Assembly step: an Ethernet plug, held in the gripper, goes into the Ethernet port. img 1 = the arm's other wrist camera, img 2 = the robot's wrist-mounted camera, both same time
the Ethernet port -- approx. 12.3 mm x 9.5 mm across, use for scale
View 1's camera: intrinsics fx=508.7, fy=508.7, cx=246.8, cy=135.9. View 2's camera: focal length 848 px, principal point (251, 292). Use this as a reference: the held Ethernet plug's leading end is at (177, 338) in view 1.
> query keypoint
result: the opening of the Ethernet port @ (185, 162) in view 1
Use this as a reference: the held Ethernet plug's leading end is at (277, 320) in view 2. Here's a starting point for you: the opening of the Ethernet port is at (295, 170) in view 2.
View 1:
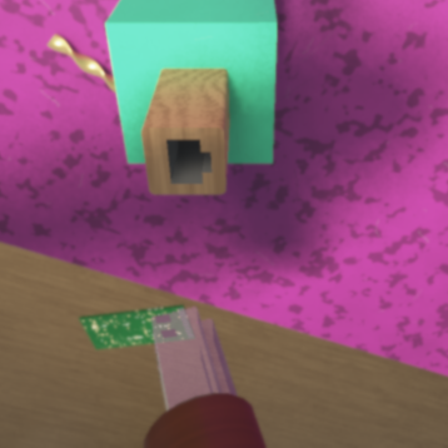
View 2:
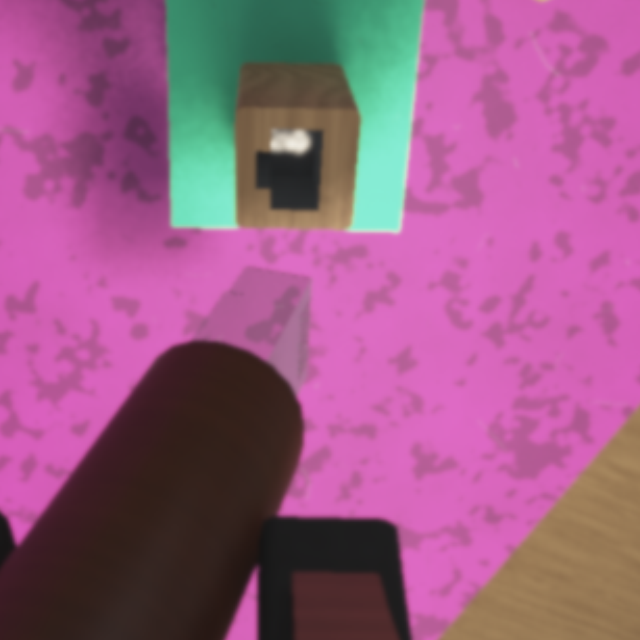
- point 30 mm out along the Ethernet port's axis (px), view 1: (167, 264)
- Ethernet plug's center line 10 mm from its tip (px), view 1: (191, 397)
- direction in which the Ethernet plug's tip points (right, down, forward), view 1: [-0.31, -0.46, 0.83]
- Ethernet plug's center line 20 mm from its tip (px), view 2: (203, 452)
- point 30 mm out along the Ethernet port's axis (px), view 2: (305, 258)
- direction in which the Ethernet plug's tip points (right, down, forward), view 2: [0.32, -0.50, 0.81]
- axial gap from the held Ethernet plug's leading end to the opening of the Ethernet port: 44.5 mm
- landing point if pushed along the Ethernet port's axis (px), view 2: (273, 170)
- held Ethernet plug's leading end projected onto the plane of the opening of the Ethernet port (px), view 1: (200, 162)

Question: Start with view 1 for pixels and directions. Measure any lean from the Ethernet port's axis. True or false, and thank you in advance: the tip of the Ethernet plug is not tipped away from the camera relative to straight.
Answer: False

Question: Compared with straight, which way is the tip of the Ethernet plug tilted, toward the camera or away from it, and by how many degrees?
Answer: Away from the camera, 7.7°

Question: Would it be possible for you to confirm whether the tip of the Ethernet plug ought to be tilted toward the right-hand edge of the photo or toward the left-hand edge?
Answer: It ought to be tilted toward the right-hand edge.

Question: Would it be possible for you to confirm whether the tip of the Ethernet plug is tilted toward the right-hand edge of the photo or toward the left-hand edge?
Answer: It is tilted toward the left-hand edge.

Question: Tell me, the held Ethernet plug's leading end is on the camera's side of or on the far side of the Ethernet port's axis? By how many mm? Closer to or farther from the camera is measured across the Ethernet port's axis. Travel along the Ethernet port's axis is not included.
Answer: 0.6 mm to the camera's side

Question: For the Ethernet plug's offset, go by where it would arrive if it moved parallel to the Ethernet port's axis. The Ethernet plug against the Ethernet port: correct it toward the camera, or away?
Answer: away

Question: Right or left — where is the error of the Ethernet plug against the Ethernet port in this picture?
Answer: Right

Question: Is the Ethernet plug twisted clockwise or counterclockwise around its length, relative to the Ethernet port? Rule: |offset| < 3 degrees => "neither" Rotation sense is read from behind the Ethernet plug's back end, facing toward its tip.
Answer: neither
